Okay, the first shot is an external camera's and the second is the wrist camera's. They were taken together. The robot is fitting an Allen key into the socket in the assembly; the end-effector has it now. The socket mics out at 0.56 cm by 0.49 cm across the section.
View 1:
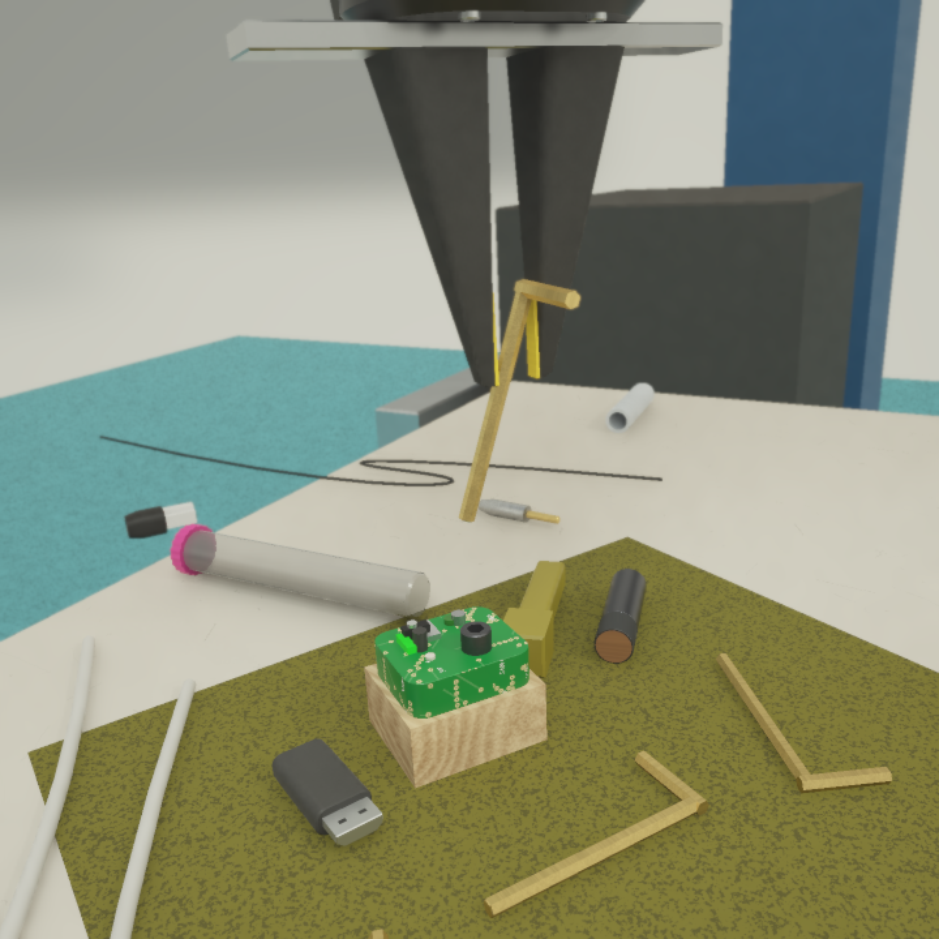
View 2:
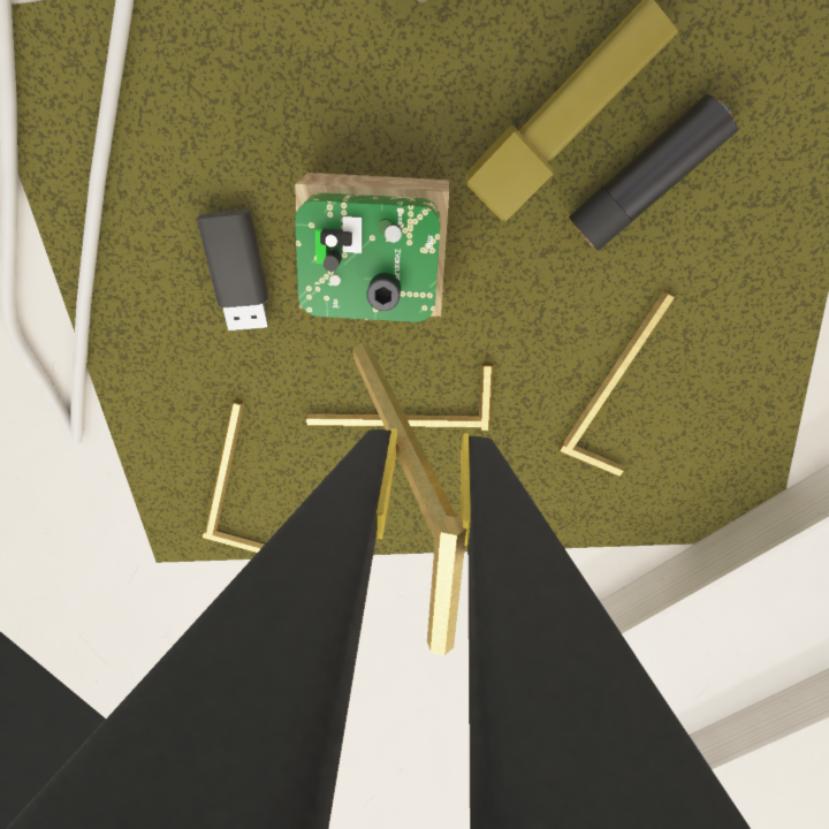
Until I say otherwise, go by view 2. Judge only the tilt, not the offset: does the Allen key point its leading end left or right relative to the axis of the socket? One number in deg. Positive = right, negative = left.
-18
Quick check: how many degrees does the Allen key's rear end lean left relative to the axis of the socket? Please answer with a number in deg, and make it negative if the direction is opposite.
-18
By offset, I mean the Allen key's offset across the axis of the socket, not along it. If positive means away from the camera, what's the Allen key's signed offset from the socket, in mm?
+2.0 mm
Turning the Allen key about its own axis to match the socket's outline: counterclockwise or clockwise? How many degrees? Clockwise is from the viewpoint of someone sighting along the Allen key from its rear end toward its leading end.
0°
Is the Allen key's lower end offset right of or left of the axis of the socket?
left
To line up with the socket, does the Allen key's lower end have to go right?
yes
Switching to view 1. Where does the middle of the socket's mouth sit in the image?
(475, 628)
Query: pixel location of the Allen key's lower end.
(466, 520)
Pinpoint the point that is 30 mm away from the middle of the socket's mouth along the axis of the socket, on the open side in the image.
(470, 537)
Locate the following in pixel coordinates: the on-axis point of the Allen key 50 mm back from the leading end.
(509, 351)
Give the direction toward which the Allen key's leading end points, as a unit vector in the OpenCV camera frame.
[-0.24, 0.95, 0.20]
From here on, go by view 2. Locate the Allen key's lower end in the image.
(361, 351)
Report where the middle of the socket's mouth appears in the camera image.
(383, 295)
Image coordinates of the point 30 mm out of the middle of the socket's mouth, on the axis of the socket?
(372, 335)
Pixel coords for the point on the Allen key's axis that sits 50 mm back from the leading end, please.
(418, 471)
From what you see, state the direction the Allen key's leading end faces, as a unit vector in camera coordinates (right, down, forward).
[-0.26, -0.49, 0.83]
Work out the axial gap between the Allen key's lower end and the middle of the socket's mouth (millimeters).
36.7 mm
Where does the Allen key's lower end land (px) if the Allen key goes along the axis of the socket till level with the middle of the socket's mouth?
(376, 300)
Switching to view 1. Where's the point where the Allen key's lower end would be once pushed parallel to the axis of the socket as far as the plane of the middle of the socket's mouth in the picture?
(472, 632)
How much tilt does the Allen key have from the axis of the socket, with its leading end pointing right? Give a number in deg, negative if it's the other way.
-17
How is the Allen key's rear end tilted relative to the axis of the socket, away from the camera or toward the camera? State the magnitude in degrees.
away, 7°
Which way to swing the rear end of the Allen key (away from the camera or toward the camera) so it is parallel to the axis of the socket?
toward
